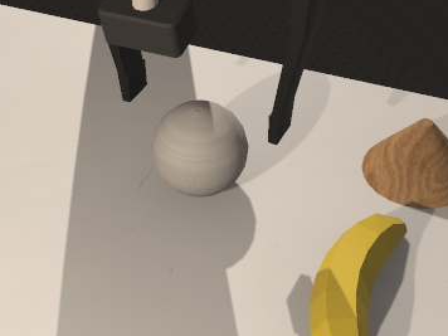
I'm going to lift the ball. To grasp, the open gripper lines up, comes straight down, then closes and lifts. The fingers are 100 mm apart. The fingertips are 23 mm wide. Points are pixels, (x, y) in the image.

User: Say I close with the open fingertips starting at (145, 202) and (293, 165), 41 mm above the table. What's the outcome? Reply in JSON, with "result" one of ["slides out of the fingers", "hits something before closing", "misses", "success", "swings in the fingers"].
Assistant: {"result": "misses"}
